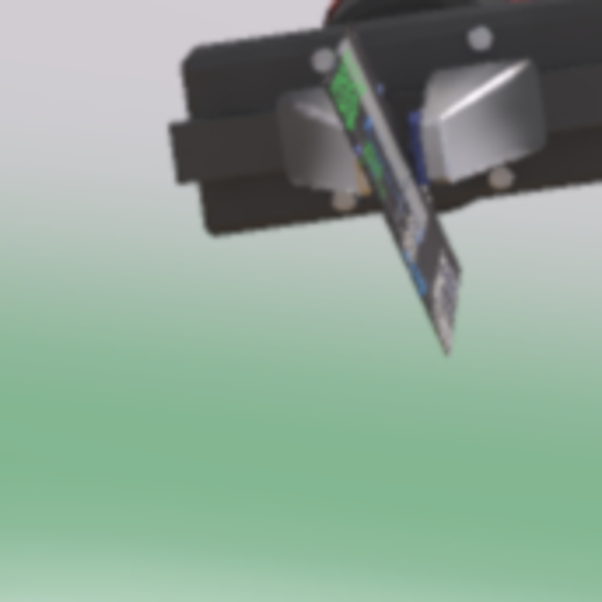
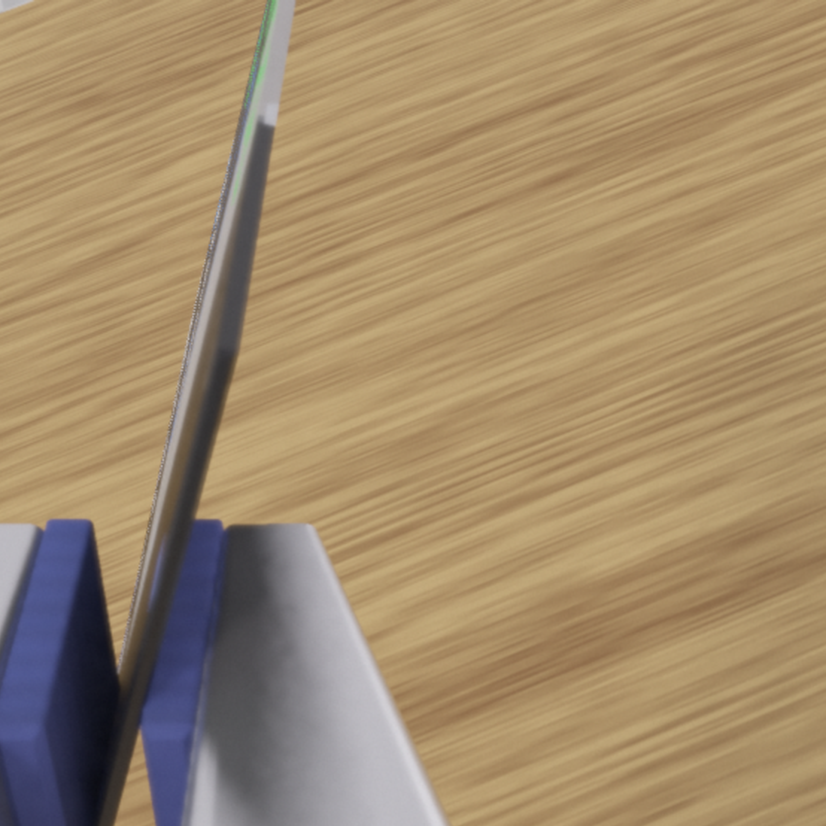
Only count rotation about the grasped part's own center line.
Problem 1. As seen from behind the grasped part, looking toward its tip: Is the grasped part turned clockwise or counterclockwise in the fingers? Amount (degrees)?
Clockwise, 16 deg
